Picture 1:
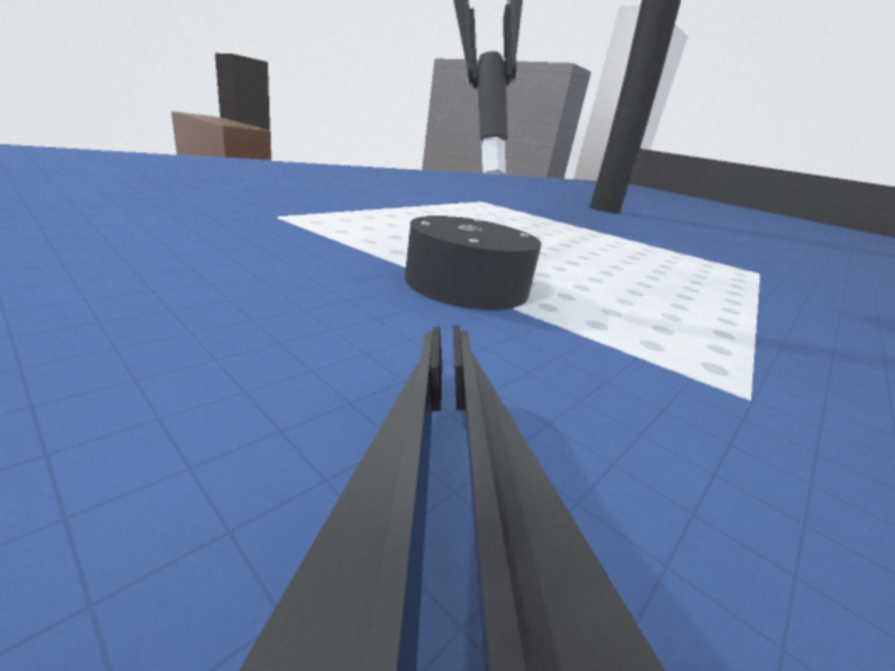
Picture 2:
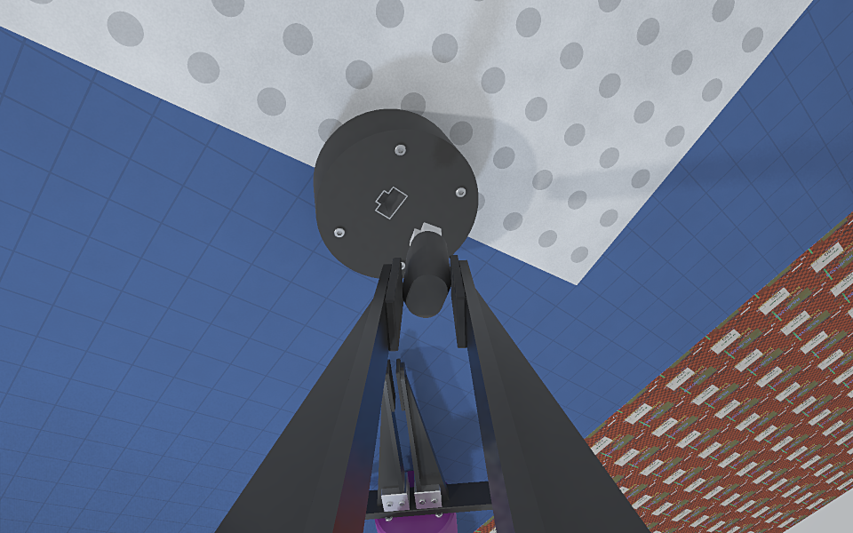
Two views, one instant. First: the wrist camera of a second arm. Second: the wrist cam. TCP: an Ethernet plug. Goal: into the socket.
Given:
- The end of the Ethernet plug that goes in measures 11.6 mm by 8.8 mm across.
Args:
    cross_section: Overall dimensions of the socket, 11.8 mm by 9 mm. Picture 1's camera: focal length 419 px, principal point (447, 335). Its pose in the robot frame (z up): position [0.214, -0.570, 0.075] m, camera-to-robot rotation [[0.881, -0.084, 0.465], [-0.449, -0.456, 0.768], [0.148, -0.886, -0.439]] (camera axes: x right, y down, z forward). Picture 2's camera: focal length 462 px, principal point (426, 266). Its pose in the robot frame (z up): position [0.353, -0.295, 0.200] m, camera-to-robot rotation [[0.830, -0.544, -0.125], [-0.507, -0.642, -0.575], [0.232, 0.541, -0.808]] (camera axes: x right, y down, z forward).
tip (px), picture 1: (495, 172)
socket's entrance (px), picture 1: (469, 228)
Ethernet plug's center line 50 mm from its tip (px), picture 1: (490, 59)
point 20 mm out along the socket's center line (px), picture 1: (476, 188)
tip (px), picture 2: (426, 239)
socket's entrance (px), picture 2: (391, 203)
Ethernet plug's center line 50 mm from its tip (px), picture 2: (426, 294)
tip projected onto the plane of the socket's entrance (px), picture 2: (410, 204)
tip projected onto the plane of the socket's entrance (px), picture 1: (484, 231)
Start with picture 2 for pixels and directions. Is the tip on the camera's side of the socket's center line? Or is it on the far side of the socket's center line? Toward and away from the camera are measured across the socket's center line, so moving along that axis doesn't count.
far side
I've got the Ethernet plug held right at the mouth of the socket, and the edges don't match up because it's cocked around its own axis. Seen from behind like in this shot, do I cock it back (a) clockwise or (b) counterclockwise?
a
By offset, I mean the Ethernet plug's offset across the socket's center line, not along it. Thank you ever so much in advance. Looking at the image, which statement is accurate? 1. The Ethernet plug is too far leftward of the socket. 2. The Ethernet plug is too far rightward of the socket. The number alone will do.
2
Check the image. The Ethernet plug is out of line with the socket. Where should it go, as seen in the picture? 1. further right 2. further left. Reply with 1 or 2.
2
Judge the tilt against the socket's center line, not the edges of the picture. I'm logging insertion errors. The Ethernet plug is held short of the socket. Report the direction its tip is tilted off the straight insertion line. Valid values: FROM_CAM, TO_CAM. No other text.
FROM_CAM
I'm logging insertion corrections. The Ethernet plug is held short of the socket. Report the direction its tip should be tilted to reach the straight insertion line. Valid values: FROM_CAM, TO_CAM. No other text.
TO_CAM
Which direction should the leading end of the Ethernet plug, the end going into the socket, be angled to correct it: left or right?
left
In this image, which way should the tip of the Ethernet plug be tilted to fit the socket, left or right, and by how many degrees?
Left, 8 degrees
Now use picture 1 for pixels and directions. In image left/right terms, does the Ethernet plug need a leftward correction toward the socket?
Yes
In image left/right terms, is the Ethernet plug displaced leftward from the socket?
No
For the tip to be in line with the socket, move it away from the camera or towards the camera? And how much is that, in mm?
away, 1.4 mm
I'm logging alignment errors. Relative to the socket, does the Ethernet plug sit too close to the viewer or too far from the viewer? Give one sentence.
It sits too close to the viewer.
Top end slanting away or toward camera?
away
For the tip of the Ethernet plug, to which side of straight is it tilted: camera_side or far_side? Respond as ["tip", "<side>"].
["tip", "camera_side"]
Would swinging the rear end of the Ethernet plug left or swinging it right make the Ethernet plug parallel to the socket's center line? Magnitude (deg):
right, 13°
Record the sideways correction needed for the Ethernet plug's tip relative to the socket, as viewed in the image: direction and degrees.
Left, 13°
